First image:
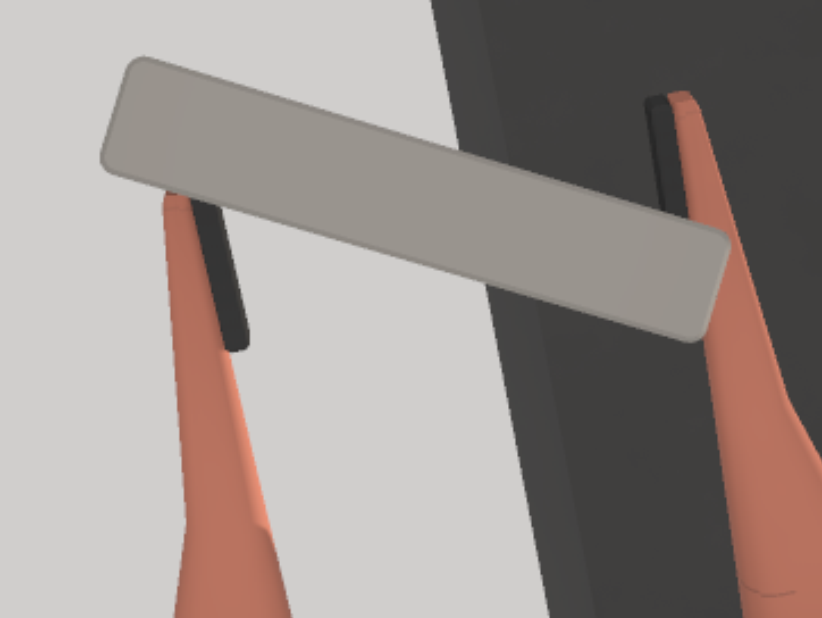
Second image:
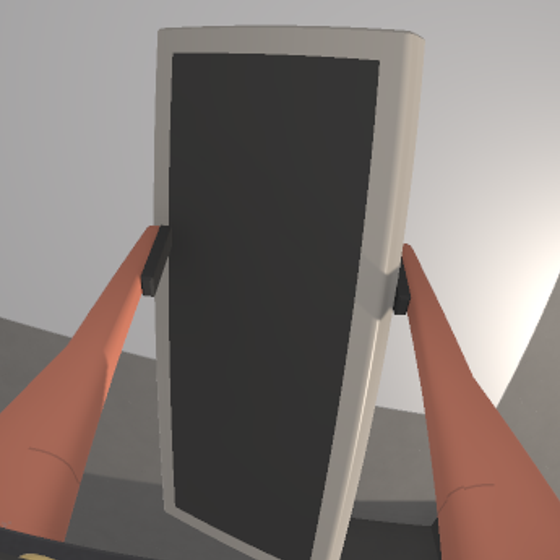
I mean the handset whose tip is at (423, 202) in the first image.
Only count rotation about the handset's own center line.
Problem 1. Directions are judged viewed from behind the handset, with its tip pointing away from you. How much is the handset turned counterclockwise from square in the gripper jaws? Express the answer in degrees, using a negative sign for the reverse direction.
28

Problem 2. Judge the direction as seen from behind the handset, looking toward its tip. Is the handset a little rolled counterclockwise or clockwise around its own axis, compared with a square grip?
Counterclockwise

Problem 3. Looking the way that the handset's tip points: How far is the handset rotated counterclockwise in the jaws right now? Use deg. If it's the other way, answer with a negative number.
28

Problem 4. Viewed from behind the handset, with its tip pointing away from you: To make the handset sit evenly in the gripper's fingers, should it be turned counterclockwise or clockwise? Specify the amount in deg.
28° clockwise
